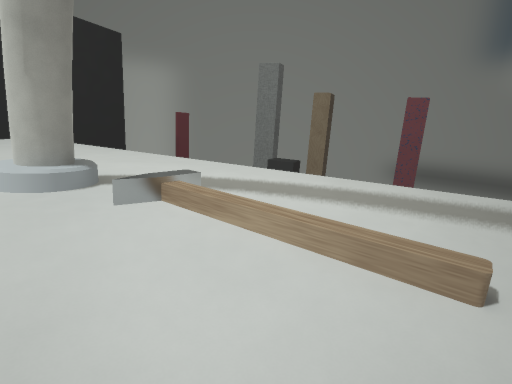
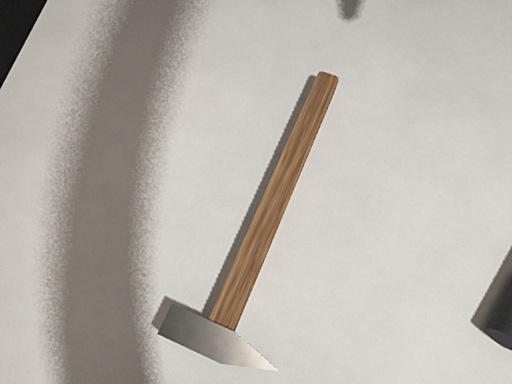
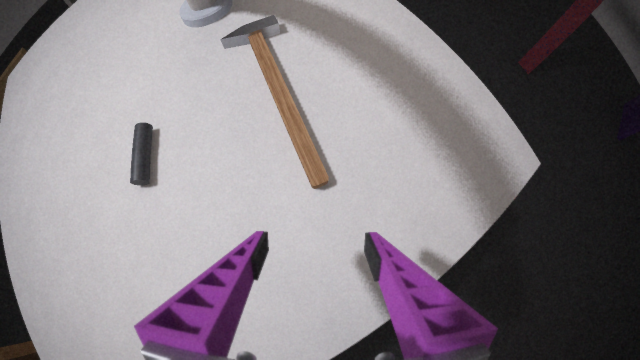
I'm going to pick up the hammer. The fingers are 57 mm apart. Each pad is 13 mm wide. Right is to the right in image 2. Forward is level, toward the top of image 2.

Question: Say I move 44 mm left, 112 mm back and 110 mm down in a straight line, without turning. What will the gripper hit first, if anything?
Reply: The hammer
